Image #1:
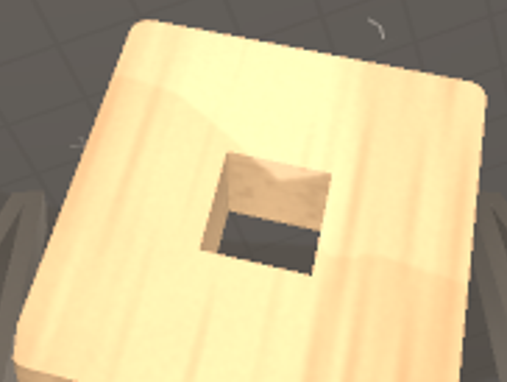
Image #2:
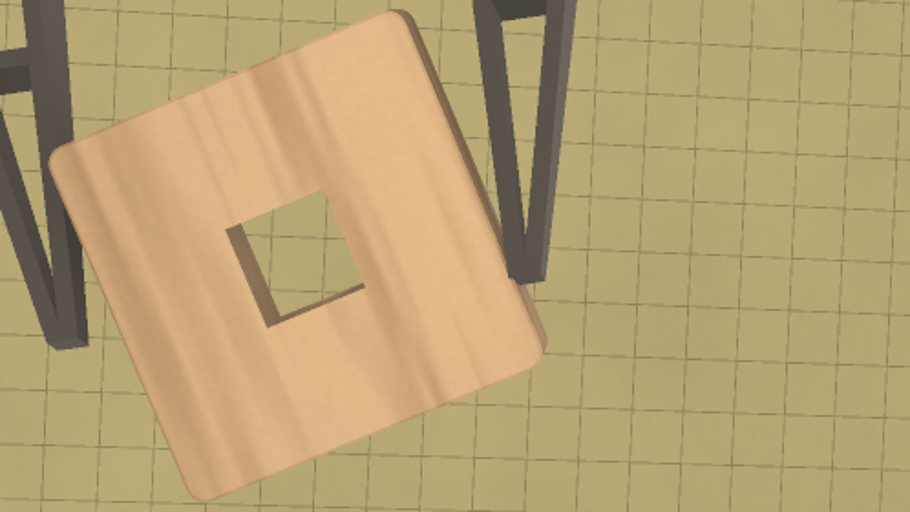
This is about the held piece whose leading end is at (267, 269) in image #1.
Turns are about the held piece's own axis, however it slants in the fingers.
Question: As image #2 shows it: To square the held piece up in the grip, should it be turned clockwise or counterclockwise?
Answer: Clockwise

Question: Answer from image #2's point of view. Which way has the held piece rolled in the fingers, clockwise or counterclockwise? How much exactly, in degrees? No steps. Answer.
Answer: Counterclockwise, 14.3°

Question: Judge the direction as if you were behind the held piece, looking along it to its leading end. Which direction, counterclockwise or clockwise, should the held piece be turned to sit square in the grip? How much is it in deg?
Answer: Counterclockwise, 14.3°

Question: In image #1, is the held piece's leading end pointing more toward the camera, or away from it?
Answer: Away

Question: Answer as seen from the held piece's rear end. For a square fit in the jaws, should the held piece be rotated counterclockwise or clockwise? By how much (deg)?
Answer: Counterclockwise, 14.3°
